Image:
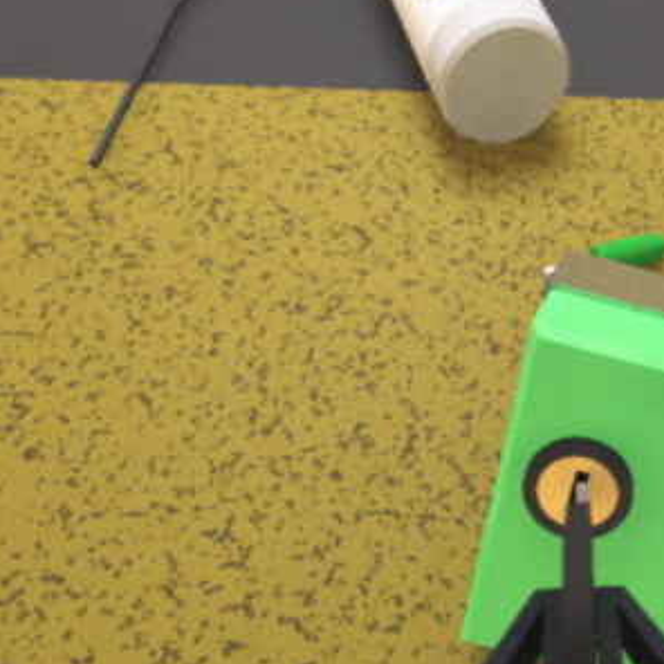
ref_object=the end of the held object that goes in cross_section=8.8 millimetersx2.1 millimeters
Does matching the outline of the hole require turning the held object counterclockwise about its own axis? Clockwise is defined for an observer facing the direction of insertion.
no

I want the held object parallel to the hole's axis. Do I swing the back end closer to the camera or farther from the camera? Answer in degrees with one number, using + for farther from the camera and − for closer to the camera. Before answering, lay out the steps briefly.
If it were straight, the held object would be seen about 31° from end-on
It's seen about 23° from end-on
Its back end leans 31 - 23 = 8° closer to the camera, so its tip points farther from the camera
=> 8
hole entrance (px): (577,493)
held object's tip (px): (583,494)
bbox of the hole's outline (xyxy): [564, 469, 590, 515]
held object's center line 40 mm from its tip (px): (581,623)
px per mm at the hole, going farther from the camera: 4.7
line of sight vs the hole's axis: 31°

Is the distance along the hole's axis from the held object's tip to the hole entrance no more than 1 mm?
yes
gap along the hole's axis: 0.4 mm
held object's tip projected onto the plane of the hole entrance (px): (584,493)
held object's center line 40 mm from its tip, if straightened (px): (558,660)
